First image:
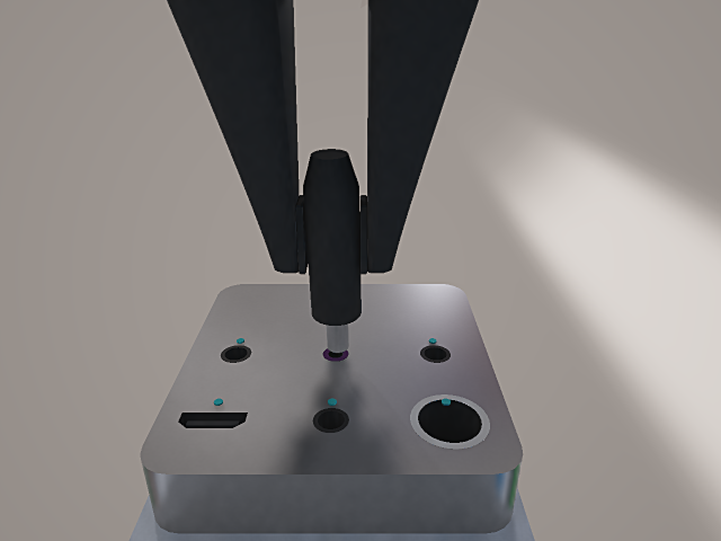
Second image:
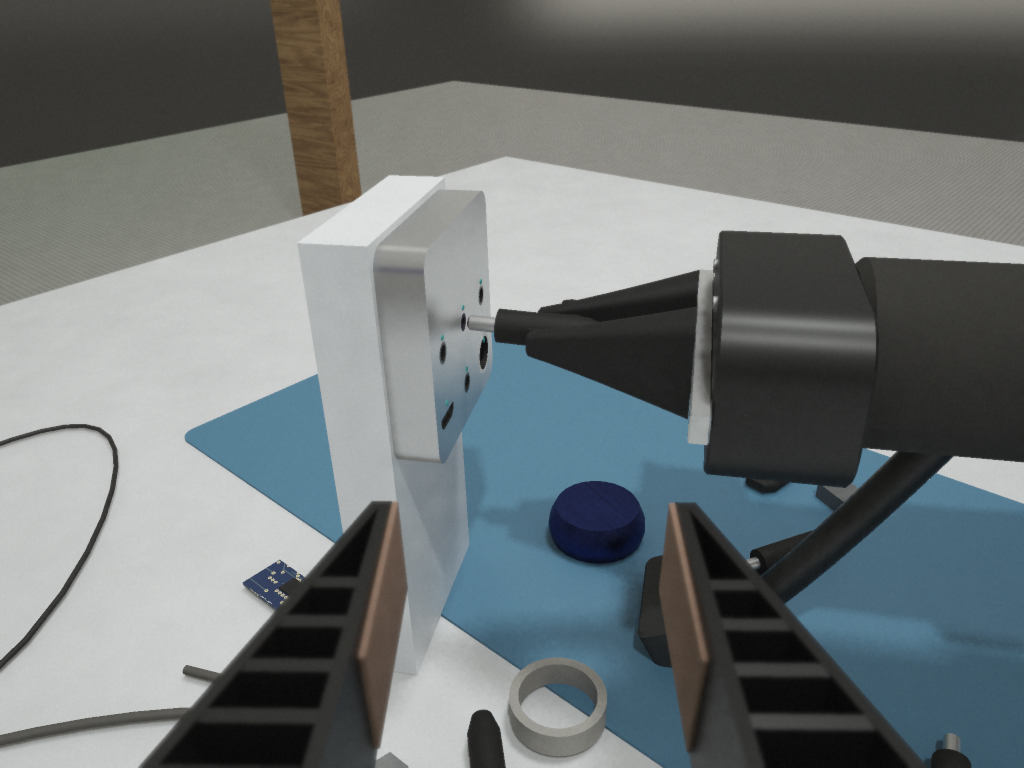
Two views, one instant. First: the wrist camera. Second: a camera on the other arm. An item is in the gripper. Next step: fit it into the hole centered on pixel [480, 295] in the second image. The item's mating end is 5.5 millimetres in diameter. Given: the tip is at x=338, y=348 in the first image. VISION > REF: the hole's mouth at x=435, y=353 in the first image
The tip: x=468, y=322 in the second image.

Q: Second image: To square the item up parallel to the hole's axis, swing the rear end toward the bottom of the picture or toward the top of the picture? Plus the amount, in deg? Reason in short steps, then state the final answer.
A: Tip at x=468, y=322
20 mm back along its center line: x=522, y=328
If it were straight, that would be at x=523, y=325
The difference has a component of 2.3 px toward the bottom of the picture
At about 2.83 px/mm, that's 2.3 / 2.83 = 0.8 mm
Its rear end leans asin(0.8 / 20) = 2° that way, so its tip points toward the top of the picture
Answer: Up, 2°
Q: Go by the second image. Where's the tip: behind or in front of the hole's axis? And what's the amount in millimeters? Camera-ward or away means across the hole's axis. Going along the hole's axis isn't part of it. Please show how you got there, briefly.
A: The second image: tip at x=468, y=322, hole at x=480, y=295
The first image: tip at x=338, y=348, hole at x=435, y=353
Let g be the gap along the axis, d the offset away from the second image's camera, and s the offset downward in the second image
s ≈ 10.2 mm
In the second image it looks -3.9 mm out along the axis: 0.97 g + 0.25 d = -3.9
In the first image it looks -24.3 mm across the axis (right is positive): 0.97 d - 0.25 s = -24.3
Solving: g = 1.8 mm, d = -22.4 mm
Answer: In front, 22.4 mm
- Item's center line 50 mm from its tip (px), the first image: x=329, y=154
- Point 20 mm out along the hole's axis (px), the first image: x=440, y=284
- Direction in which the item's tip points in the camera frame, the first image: [0.02, 0.88, 0.47]
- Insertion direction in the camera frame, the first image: [0.00, 0.90, 0.44]
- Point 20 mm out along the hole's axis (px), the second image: x=531, y=298
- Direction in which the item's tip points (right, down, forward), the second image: [-0.97, -0.12, 0.20]
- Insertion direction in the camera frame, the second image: [-0.98, -0.08, 0.20]
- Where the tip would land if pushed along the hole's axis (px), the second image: x=463, y=321
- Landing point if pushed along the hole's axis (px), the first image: x=338, y=354
